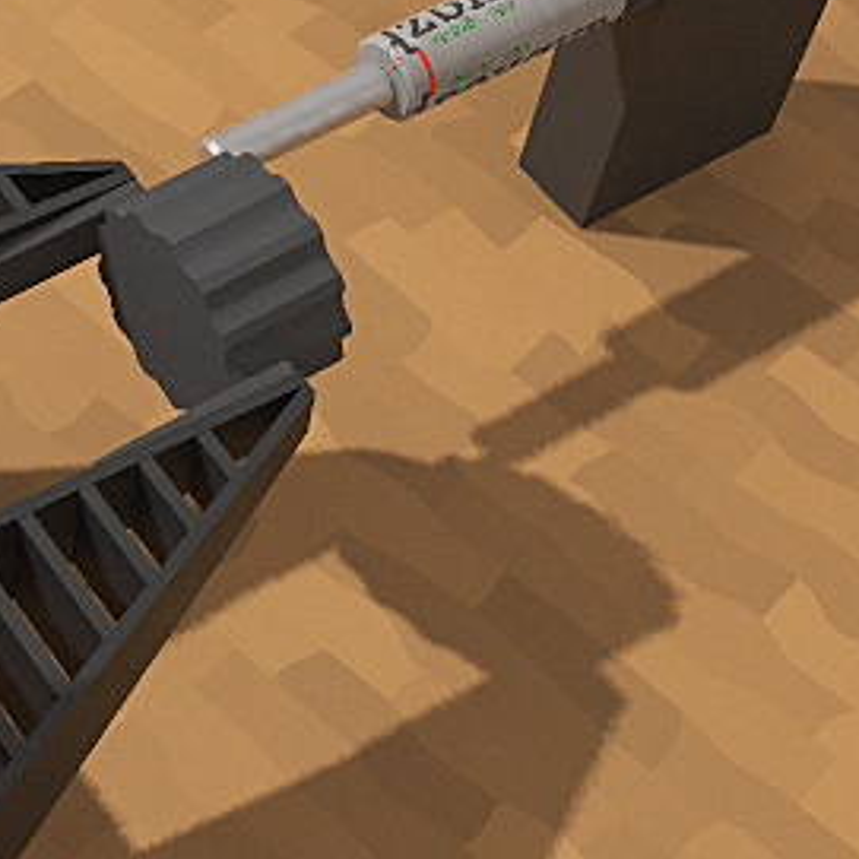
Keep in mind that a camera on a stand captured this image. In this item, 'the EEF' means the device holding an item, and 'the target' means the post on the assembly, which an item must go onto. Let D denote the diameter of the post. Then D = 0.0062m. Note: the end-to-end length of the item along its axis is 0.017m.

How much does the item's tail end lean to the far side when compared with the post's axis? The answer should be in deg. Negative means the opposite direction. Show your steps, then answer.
If it were straight, the item would be seen about 63° from end-on
It's seen about 65° from end-on
Its tail end leans 65 - 63 = 2° to the far side, so its leading end points to the near side
So: 2

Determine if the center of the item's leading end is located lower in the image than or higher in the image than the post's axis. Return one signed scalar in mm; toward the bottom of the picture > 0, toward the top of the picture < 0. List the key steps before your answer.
Leading end at (277, 258), post at (209, 163)
Gap along the axis ≈ 0.7 mm
Pushed straight on, it lands at (282, 255)
Its miss has a component of 115.0 px toward the bottom of the picture
Scale that way ≈ 8.22 px/mm
Offset = 115.0 / 8.22 = 14.0 mm
So: 14.0

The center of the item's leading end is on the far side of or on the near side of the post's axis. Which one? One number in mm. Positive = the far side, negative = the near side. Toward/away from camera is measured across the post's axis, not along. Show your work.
Leading end at (277, 258), post at (209, 163)
Gap along the axis ≈ 0.7 mm
Pushed straight on, it lands at (282, 255)
Its miss has a component of 24.0 px to the near side
Scale that way ≈ 3.72 px/mm
Offset = 24.0 / 3.72 = 6.5 mm
So: -6.5
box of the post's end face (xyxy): [198, 146, 220, 180]
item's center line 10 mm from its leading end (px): (209, 293)
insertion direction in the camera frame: [0.85, -0.39, 0.36]
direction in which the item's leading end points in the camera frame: [0.86, -0.41, 0.32]
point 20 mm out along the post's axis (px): (74, 227)
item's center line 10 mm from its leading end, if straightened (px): (210, 291)
